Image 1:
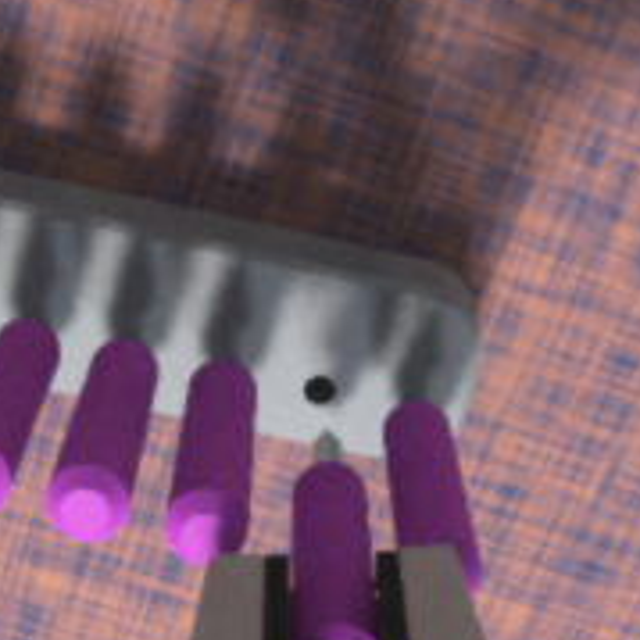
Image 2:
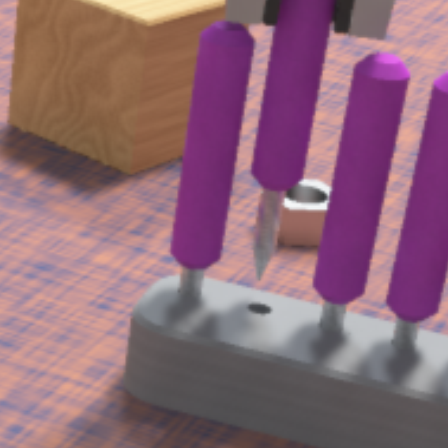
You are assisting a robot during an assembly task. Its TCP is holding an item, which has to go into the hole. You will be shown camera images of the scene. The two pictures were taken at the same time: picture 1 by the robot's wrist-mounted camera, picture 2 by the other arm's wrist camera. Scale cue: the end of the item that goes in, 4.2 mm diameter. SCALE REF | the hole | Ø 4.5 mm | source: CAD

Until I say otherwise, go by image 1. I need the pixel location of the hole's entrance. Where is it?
x=319, y=390
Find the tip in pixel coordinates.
x=326, y=430
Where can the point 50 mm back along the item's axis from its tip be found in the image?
x=334, y=618
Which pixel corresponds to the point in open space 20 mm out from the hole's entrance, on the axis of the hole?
x=321, y=450
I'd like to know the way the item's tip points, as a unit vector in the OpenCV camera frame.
[-0.05, -0.41, 0.91]
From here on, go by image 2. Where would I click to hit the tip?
x=258, y=279
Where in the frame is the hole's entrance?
x=259, y=308
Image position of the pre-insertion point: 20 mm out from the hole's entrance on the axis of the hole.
x=277, y=204
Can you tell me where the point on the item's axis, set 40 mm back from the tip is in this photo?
x=296, y=61
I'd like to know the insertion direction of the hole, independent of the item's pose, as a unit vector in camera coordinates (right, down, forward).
[-0.09, 0.80, 0.59]
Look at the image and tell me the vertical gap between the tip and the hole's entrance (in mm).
3.5 mm
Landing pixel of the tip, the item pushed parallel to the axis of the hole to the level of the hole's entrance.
x=255, y=297
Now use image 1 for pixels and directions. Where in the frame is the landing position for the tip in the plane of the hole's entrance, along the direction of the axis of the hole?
x=326, y=420
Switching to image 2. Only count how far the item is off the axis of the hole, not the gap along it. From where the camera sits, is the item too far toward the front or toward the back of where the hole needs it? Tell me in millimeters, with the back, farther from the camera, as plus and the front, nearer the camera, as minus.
+4.4 mm
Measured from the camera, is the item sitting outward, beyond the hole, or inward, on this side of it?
Outward
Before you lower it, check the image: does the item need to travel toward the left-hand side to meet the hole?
No
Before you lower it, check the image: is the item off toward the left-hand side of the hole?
Yes
